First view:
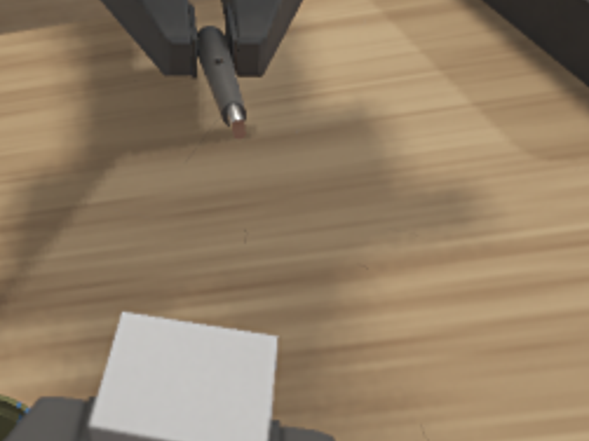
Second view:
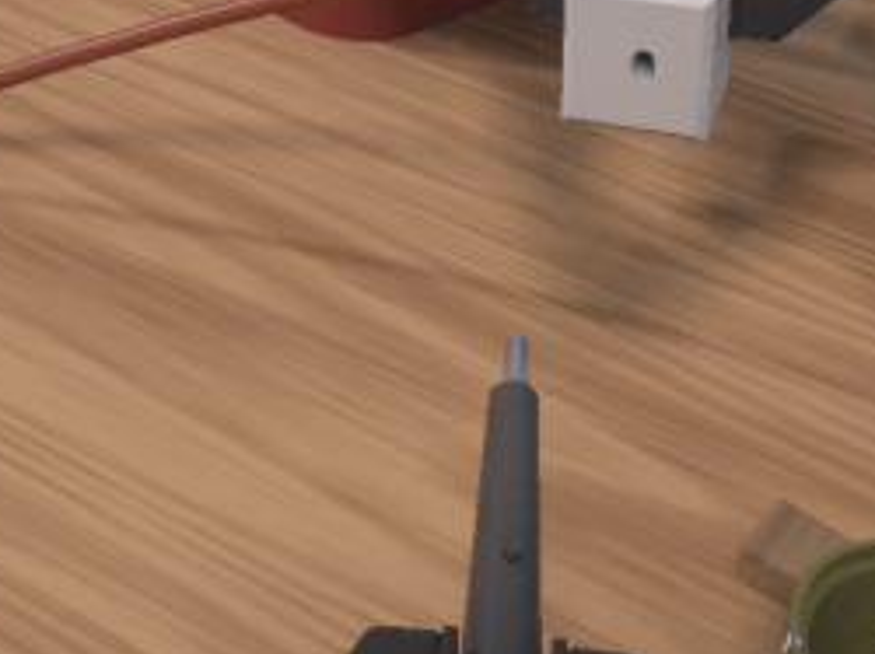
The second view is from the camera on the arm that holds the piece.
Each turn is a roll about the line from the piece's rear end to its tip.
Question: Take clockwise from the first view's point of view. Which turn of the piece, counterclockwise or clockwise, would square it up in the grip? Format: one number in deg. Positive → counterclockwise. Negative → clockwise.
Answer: -9
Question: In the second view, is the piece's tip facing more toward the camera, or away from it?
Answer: Away
